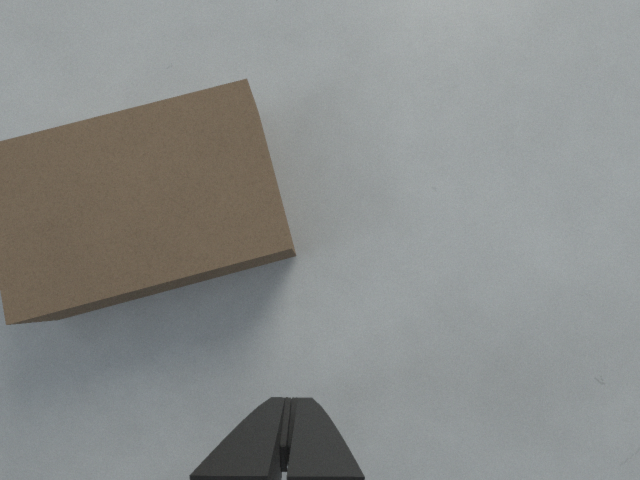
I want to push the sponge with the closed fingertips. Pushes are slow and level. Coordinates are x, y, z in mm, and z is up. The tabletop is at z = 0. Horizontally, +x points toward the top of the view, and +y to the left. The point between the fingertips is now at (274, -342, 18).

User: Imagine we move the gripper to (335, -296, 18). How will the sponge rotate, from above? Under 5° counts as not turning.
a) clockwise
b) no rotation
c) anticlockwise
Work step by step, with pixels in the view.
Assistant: The push goes from (291, 409) to (168, 235).
In the view, it goes mostly up.
The center of mass is at (147, 205). Projected to the push's height, it's at (143, 203).
The push's line passes through the center of mass.
Pushing up, through the center of mass, slides it with almost no turn.
Answer: b

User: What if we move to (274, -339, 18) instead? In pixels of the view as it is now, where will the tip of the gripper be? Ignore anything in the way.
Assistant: (285, 409)

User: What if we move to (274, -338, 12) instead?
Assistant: (281, 404)
